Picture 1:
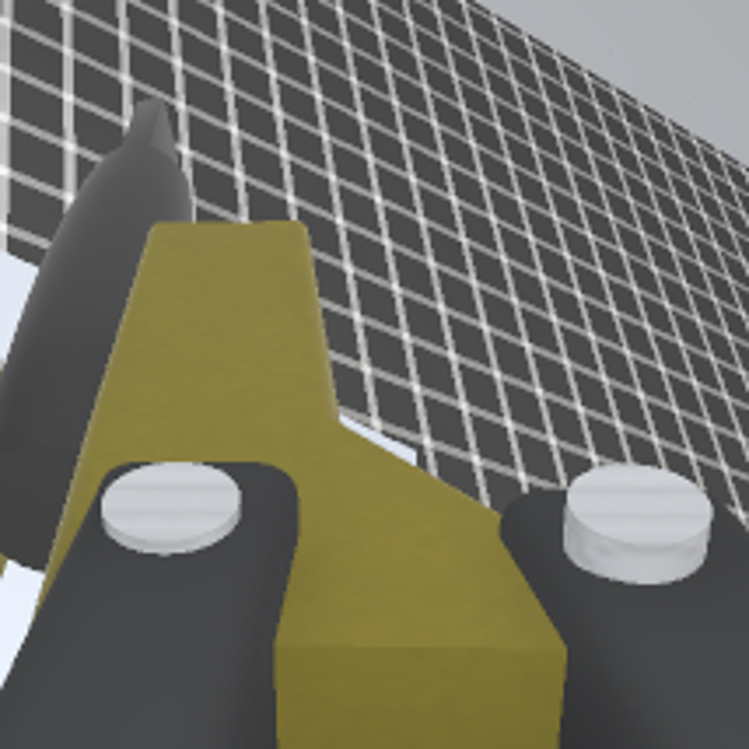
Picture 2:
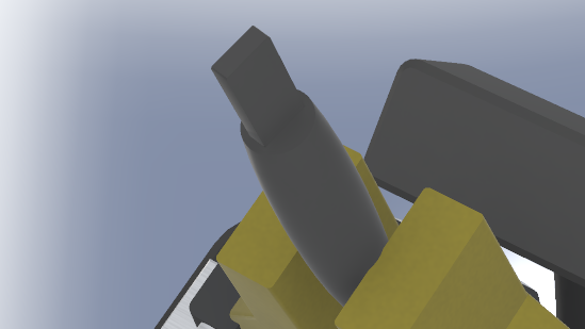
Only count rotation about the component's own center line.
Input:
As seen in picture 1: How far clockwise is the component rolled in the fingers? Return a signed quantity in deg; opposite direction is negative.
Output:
-9
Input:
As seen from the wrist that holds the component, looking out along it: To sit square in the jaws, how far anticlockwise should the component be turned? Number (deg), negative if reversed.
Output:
-9
